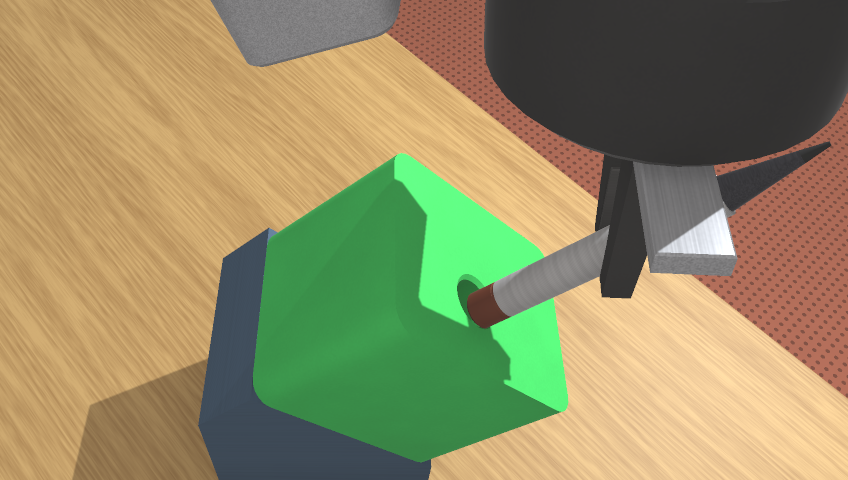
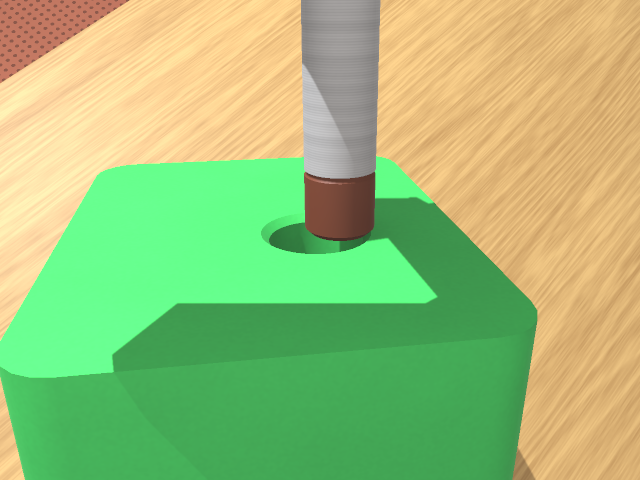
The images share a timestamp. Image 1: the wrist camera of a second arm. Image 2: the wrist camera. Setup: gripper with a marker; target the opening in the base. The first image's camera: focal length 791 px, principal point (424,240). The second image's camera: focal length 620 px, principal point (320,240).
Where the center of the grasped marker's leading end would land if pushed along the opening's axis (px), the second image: (339,230)
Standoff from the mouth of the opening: 0.2 mm
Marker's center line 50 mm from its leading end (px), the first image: (603,251)
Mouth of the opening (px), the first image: (476,301)
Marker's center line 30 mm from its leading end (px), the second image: (340,64)
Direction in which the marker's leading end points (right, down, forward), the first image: [-0.74, 0.42, 0.52]
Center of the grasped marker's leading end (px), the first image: (477,311)

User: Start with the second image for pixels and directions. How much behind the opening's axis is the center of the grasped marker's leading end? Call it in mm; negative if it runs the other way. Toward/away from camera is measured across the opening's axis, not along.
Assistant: 0.4
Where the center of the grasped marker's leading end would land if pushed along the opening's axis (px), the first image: (476,311)
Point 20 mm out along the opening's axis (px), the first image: (523,278)
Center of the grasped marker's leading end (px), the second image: (339,229)
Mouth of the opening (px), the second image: (316,231)

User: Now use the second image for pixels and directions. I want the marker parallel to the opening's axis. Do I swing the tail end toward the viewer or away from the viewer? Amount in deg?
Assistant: 0 degrees
